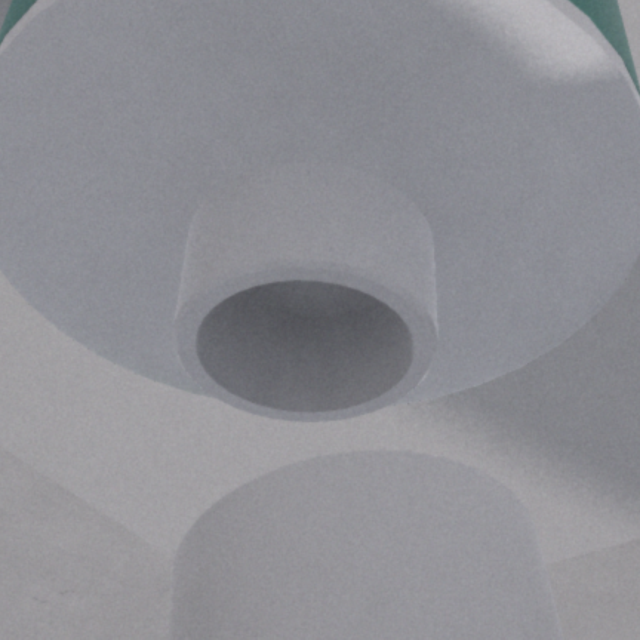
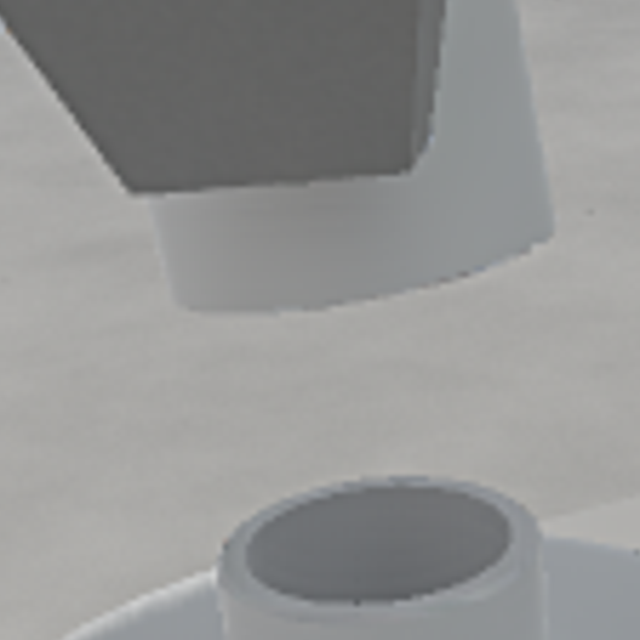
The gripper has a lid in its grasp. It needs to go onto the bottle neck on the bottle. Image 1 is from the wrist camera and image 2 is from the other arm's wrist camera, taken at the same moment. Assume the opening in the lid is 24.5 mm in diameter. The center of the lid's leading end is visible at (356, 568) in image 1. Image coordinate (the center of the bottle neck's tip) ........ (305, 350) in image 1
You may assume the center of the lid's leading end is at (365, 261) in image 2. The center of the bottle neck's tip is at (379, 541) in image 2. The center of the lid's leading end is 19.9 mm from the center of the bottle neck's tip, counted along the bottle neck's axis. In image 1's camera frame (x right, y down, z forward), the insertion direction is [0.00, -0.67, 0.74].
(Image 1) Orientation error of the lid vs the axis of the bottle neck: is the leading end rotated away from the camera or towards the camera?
away
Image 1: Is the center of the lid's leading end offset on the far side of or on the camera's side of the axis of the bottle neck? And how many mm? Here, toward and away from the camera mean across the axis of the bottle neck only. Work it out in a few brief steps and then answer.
Image 1: leading end at (356, 568), bottle neck at (305, 350)
Image 2: leading end at (365, 261), bottle neck at (379, 541)
Let g be the gap along the axis, d the offset away from image 1's camera, and s the offset to the right in image 1
s ≈ 4.8 mm
In image 1 it looks 15.8 mm out along the axis: 0.81 g + 0.59 d - 0.02 s = 15.8
In image 2 it looks 1.0 mm across the axis (right is positive): 0.96 d + 0.27 s = 1.0
Solving: g = 19.8 mm, d = -0.3 mm
So: camera's side, 0.3 mm
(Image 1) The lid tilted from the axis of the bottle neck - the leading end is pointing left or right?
left
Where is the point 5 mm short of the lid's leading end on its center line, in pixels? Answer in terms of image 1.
(363, 630)
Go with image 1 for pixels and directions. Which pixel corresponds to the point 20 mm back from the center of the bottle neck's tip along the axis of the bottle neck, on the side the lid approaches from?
(292, 570)
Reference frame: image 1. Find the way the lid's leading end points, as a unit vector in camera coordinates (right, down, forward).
[-0.11, -0.56, 0.82]
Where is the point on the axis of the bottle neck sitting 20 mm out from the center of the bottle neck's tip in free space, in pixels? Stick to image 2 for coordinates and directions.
(352, 282)
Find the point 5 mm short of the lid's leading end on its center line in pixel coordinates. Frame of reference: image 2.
(350, 192)
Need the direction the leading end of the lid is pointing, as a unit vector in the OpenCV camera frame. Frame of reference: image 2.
[0.16, 0.94, 0.29]
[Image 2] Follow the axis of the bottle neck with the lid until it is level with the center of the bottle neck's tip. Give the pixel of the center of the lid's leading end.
(390, 512)
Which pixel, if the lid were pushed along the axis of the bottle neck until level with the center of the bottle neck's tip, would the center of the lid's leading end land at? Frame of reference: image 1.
(360, 350)
